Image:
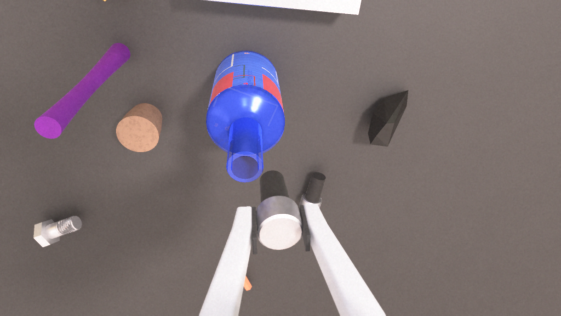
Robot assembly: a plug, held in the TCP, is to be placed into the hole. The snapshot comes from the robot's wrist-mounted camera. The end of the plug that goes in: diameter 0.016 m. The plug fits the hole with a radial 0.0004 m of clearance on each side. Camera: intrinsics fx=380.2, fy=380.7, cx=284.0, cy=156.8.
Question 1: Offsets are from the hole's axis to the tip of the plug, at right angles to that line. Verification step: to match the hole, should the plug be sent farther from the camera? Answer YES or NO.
NO
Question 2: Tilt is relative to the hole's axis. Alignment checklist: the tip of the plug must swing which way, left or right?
right
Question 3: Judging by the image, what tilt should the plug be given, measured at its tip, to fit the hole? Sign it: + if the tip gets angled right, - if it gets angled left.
3°
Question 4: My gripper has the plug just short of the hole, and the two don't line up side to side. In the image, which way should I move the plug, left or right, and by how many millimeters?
Left, 15.7 mm
